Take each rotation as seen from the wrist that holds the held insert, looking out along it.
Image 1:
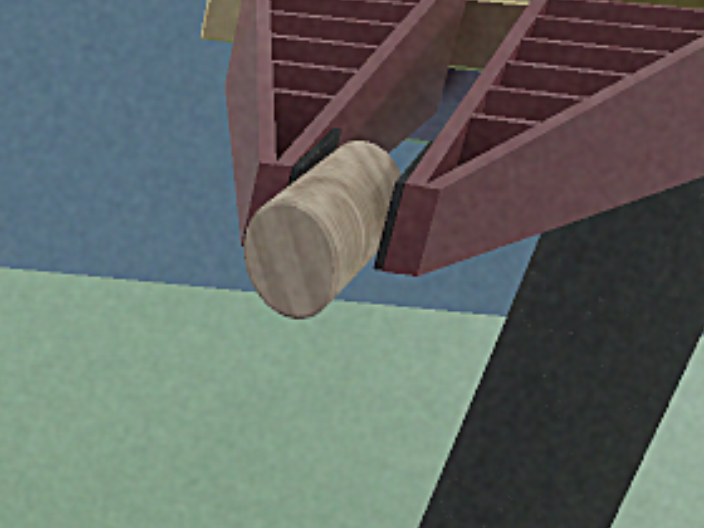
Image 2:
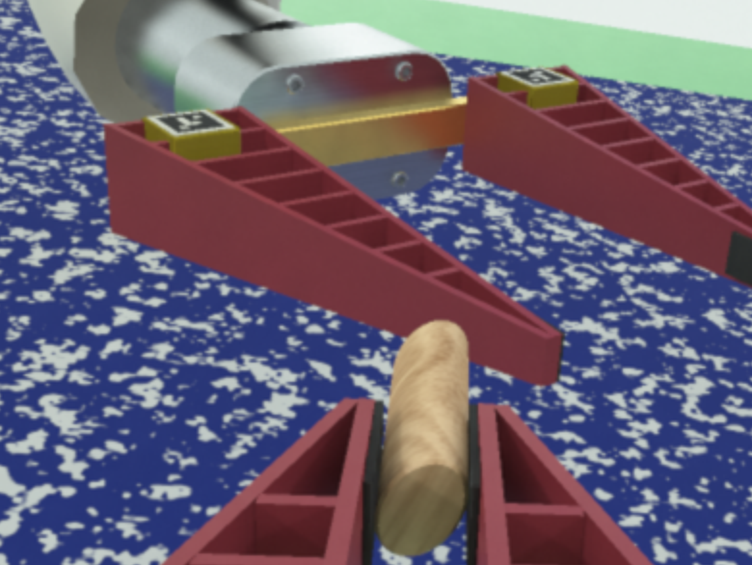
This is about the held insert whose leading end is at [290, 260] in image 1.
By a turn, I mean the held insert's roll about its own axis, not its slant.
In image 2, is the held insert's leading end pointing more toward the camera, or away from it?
away

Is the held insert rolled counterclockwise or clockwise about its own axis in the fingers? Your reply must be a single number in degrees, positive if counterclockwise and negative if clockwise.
-27

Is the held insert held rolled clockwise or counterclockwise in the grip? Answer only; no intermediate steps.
clockwise
